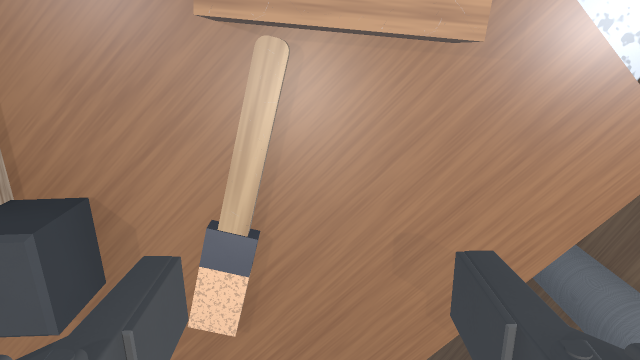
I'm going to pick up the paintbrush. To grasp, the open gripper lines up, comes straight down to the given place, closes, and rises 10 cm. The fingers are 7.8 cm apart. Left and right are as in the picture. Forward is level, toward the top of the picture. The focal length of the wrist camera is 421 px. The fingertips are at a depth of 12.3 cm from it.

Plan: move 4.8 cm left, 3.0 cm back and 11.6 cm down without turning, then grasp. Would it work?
No

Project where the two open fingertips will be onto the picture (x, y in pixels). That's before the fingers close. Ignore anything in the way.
[166, 224] and [302, 222]

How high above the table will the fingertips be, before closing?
1.7 cm

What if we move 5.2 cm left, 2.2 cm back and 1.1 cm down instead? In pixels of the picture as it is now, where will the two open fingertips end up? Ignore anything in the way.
[44, 330] and [280, 325]

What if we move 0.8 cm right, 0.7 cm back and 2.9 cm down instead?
[233, 262] and [449, 258]

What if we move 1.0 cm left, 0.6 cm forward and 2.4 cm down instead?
[174, 234] and [402, 230]

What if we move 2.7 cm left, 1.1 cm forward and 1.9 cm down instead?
[114, 228] and [354, 224]

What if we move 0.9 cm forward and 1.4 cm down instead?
[195, 240] and [441, 236]

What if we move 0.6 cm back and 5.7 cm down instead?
[226, 228] and [409, 225]

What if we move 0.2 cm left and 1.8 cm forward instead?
[170, 230] and [449, 226]
